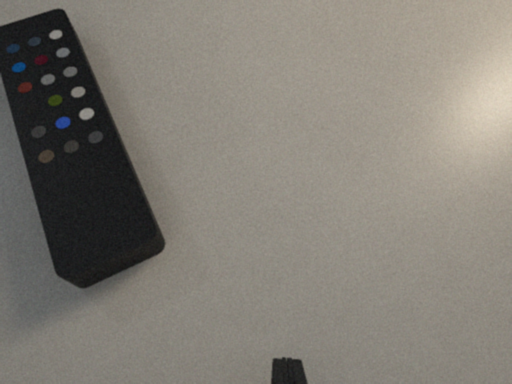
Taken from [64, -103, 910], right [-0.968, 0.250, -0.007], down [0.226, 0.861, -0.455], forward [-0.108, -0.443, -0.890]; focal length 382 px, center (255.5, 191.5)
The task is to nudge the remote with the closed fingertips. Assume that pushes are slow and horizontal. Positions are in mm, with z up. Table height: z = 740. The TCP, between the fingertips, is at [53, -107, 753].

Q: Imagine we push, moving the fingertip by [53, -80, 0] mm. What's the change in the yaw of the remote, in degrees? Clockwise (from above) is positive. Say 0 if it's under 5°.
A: 0
